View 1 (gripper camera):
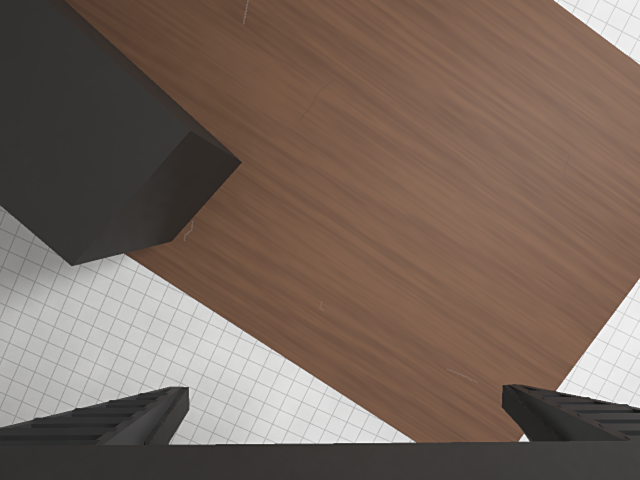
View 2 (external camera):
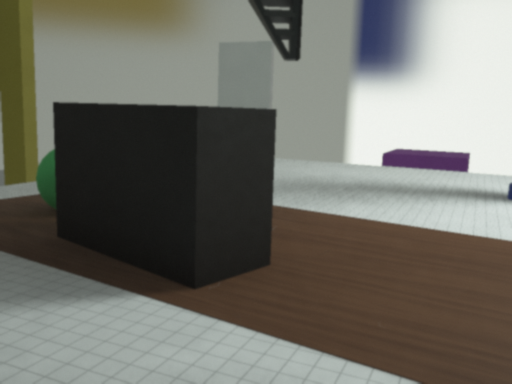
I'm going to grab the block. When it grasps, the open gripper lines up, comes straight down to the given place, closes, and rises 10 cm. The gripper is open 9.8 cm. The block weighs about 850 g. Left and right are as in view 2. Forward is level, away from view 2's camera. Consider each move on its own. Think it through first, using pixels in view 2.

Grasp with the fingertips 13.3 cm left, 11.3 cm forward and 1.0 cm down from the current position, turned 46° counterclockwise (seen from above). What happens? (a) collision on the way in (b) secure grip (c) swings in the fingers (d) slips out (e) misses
Open fingertips: [86, 85] and [211, 93]
Their height above the table: 10.8 cm
Way in: clear.
Between the pads: nothing. They close 1.0 cm short of it.
Answer: e

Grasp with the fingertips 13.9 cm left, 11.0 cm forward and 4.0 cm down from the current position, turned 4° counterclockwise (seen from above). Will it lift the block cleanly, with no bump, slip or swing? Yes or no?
Open fingertips: [69, 132] and [219, 137]
Their height above the table: 7.8 cm
Way in: a finger hits the block at [221, 107].
Answer: No

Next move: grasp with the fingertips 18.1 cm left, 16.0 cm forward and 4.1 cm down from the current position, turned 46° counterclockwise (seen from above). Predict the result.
Open fingertips: [40, 131] and [158, 131]
Their height above the table: 7.7 cm
Way in: clear.
The fingers overlap it by 2.0 cm from their tips.
Width at the pads: 6.3 cm
Once gripped, the pads press on it head-on.
Weight: about 850 g
Center of mass: [155, 179], 6.9 cm horizontally from the middle of where it's gripped
That's more twist than the pads can resist.
Answer: It swings in the fingers, since they grip too far from its center of mass.

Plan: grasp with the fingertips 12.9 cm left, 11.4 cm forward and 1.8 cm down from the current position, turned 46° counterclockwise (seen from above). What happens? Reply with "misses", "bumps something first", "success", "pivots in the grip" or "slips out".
Open fingertips: [93, 99] and [216, 104]
Their height above the table: 10.0 cm
Way in: clear.
Between the pads: nothing. They close 0.2 cm short of it.
Answer: misses
